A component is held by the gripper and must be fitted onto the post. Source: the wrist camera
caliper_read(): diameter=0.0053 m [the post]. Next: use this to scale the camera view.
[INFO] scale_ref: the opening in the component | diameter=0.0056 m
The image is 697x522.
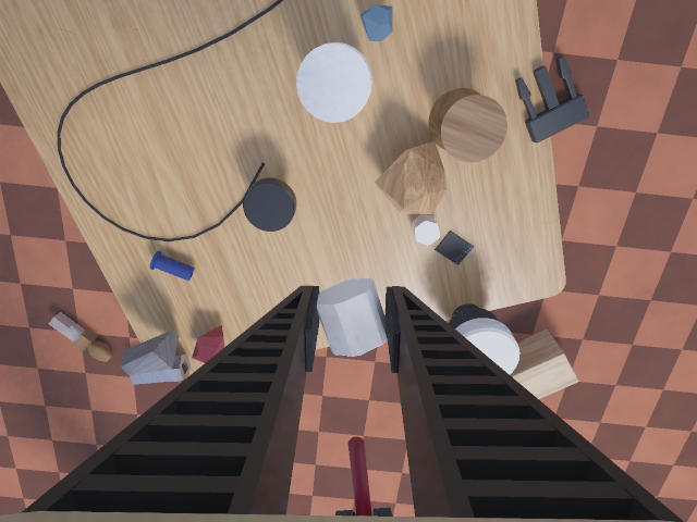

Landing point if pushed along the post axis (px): (369, 428)
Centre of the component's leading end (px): (360, 340)

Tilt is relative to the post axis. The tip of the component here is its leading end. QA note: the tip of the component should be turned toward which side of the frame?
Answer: Left
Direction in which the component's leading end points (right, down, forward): [0.31, 0.92, 0.25]
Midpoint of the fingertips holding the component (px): (352, 303)
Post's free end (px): (355, 439)

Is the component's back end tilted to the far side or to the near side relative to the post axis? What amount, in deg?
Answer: Far side, 4°

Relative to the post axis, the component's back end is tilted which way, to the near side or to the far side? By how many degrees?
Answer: Far side, 4°

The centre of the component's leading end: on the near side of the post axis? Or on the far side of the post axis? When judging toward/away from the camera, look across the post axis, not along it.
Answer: Far side
